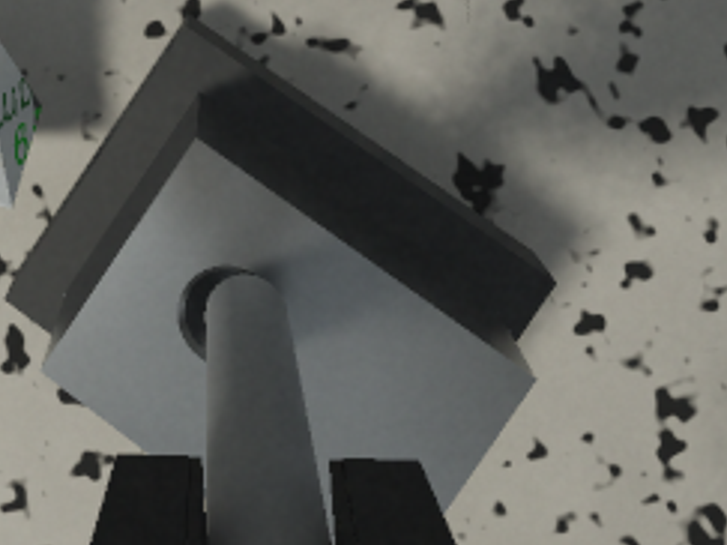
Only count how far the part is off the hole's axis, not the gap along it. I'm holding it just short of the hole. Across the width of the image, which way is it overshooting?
To the right.
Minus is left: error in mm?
3.3 mm
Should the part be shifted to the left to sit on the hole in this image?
Yes
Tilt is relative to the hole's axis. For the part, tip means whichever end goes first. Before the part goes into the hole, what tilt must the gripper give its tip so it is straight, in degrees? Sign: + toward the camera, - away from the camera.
+2°
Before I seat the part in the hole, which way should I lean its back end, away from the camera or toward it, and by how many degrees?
Away from the camera, by 2 degrees.
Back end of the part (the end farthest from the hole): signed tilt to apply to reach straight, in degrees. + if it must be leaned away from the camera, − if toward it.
2°
